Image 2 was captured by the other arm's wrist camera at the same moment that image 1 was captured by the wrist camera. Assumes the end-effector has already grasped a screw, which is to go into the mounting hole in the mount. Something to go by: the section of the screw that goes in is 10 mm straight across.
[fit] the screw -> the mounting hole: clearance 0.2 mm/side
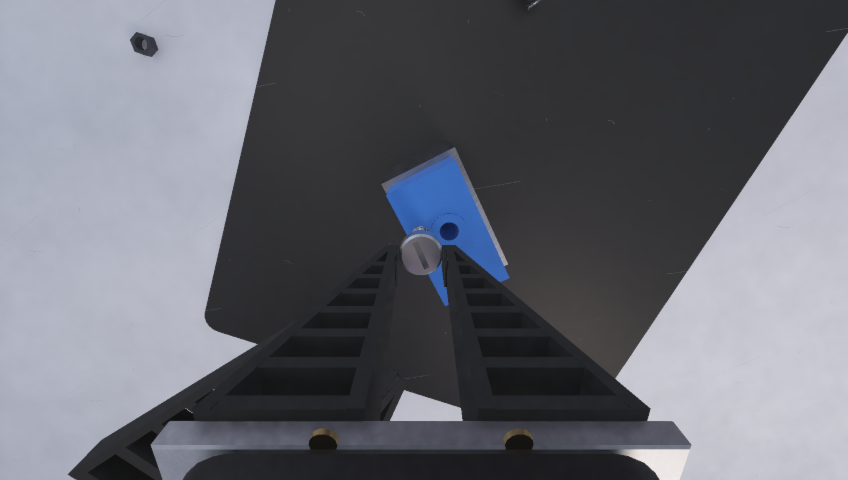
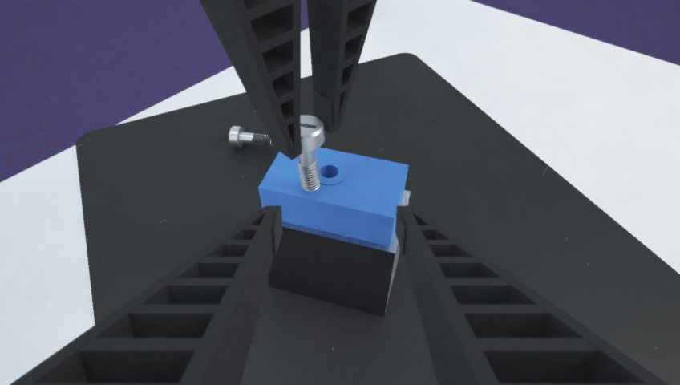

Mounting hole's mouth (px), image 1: x=449, y=231
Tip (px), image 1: x=420, y=234
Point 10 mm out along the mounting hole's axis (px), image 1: x=450, y=237
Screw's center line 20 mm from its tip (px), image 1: x=421, y=244
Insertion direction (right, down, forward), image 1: [0.00, -0.31, 0.95]
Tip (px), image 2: x=310, y=185
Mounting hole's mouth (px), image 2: x=329, y=171
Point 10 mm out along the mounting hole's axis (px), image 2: x=328, y=157
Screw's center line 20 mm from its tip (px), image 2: x=307, y=155
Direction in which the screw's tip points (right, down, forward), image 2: [0.05, 0.72, 0.69]
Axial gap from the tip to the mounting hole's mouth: 1.4 mm
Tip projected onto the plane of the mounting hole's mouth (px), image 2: x=311, y=187
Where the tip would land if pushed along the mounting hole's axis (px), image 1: x=420, y=234

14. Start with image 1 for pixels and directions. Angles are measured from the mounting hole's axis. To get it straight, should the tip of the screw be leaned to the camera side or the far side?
Lean it 4° to the camera side.

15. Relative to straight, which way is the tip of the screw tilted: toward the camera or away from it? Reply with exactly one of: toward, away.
away

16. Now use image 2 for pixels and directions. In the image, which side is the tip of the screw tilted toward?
Right

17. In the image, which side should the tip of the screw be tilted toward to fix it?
Left
